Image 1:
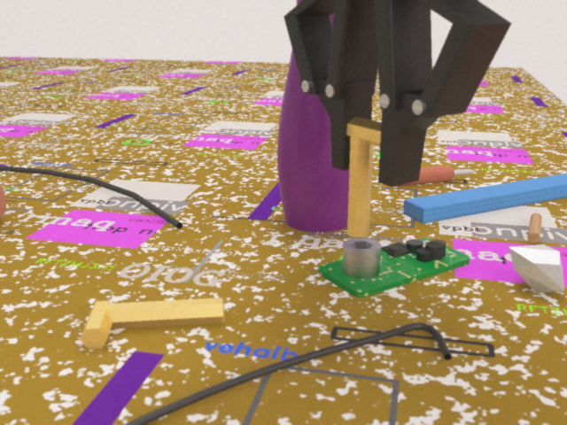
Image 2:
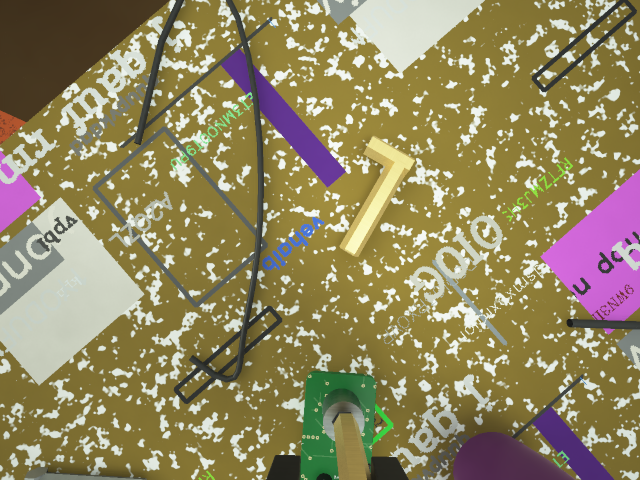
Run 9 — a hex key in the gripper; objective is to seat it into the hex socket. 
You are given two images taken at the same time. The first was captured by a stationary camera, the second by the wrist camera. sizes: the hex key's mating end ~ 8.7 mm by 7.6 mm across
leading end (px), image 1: (358, 235)
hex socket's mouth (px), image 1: (362, 244)
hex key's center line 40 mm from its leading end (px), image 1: (362, 135)
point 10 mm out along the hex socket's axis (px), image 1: (363, 221)
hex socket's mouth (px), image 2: (343, 422)
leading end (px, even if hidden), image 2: (345, 423)
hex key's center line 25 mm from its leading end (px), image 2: (354, 472)
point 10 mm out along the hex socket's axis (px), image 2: (346, 438)
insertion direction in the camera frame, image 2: [-0.01, 0.01, 1.00]
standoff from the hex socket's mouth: 0.47 cm
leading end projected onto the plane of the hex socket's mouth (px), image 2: (344, 416)
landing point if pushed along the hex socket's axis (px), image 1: (357, 245)
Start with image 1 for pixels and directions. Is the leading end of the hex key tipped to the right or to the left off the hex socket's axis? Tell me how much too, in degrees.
0°
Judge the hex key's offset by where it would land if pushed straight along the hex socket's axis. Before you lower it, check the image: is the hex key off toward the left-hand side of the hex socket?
Yes
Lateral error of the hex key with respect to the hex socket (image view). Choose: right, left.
Left
